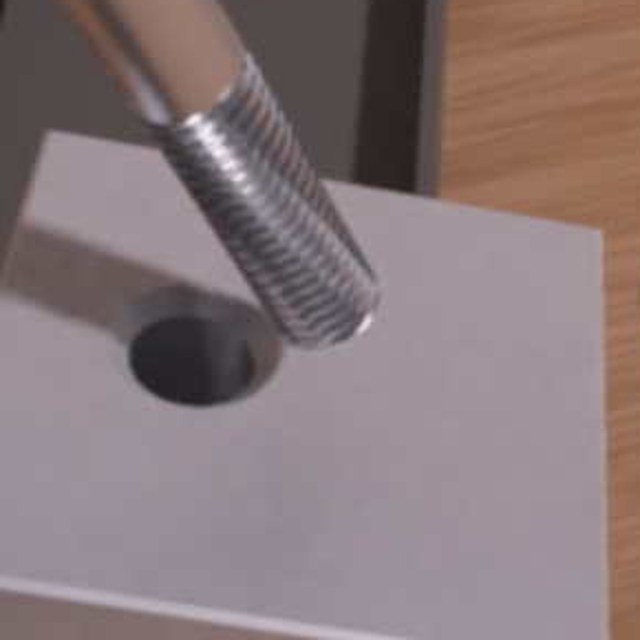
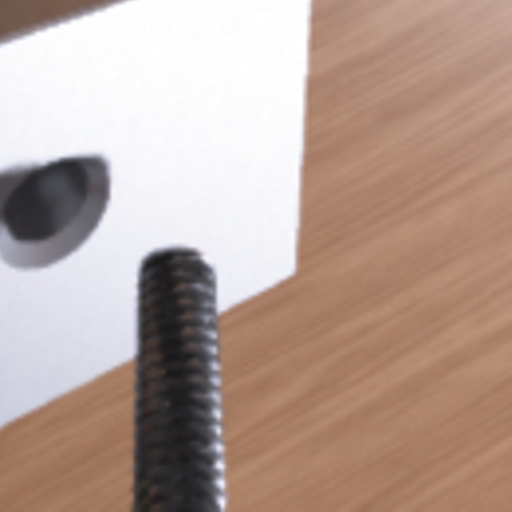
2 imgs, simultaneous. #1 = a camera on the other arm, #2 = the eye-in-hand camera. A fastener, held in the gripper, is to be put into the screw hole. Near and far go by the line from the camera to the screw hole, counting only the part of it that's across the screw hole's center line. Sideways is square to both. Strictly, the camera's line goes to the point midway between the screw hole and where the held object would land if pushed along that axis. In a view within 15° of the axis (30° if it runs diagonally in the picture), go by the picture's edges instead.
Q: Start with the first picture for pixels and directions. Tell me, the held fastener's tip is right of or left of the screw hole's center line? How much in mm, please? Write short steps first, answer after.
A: Tip at [329, 308], screw hole at [193, 344]
Gap along the axis ≈ 9.0 mm
Pushed straight in, it lands at [311, 395]
Its miss has a component of 124.9 px right
Scale that way ≈ 13.52 px/mm
Offset = 124.9 / 13.52 = 9.2 mm
Answer: Right, 9.2 mm

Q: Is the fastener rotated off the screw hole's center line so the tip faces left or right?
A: Right

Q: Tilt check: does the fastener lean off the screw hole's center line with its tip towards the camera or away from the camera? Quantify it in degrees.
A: Away, 11 degrees

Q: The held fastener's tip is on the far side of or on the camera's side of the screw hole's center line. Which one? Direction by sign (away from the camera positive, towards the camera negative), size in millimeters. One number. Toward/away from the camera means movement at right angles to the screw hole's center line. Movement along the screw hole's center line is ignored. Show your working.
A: The first picture: tip at [329, 308], screw hole at [193, 344]
The second picture: tip at [176, 268], screw hole at [54, 213]
Let g be the gap along the axis, d the offset away from the first picture's camera, and s the offset to the right in the first picture
s ≈ 9.2 mm
In the first picture it looks 3.9 mm out along the axis: 0.71 g + 0.71 d - 0.03 s = 3.9
In the second picture it looks 10.8 mm out along the axis: 0.76 g - 0.6 d + 0.23 s = 10.8
Solving: g = 9.0 mm, d = -3.1 mm
Answer: -3.1
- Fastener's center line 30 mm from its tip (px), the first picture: [144, 6]
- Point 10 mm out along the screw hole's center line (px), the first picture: [207, 245]
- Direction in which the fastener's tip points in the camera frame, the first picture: [0.32, 0.53, 0.78]
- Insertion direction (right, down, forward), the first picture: [-0.18, 0.67, 0.72]
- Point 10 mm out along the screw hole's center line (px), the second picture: [96, 292]
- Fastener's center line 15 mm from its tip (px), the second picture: [178, 445]
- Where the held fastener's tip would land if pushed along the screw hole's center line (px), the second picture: [134, 202]

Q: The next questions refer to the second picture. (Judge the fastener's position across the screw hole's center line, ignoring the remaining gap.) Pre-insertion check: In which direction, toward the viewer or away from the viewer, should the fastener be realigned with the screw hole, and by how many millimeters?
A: Toward the viewer, 6.4 mm

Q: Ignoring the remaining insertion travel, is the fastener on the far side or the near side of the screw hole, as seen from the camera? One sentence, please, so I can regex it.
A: It is on the far side.
